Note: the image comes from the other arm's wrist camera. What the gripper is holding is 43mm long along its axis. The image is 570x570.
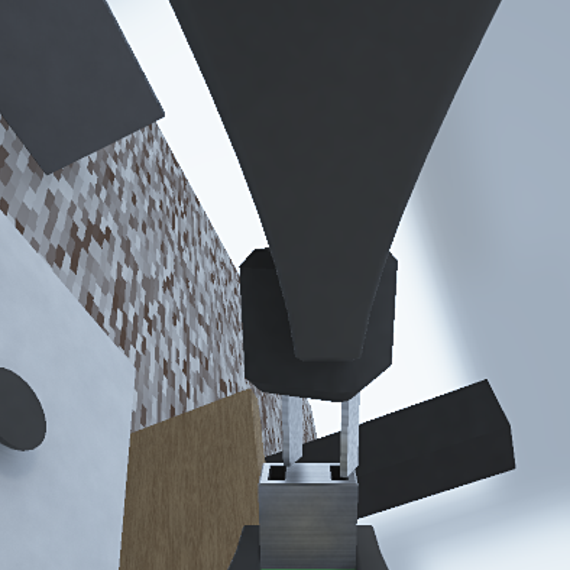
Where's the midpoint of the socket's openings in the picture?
[308, 472]
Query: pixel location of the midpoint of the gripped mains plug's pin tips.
[320, 467]
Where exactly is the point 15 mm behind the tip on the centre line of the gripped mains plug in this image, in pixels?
[320, 398]
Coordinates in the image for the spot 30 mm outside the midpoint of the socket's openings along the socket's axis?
[308, 324]
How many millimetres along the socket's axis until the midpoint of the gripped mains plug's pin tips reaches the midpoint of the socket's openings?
0 mm
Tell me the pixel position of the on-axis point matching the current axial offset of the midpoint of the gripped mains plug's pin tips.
[308, 470]
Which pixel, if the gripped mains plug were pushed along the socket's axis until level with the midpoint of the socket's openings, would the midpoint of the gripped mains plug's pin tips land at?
[320, 469]
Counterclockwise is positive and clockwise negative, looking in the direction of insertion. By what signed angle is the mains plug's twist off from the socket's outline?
-25°
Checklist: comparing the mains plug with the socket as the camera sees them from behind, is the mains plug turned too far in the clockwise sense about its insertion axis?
Yes
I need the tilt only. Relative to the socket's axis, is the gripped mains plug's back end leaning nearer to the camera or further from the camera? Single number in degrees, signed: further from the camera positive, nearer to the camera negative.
-4
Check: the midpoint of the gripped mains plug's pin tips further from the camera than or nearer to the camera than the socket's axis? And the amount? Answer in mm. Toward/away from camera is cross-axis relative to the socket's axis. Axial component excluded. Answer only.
2 mm further
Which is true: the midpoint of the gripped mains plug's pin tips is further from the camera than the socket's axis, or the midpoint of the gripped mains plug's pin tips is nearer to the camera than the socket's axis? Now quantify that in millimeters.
2 mm further
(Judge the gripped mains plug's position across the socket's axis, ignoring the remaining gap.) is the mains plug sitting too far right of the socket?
yes
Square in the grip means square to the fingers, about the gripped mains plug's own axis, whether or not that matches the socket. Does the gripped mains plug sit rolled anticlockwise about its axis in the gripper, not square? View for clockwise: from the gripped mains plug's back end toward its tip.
no
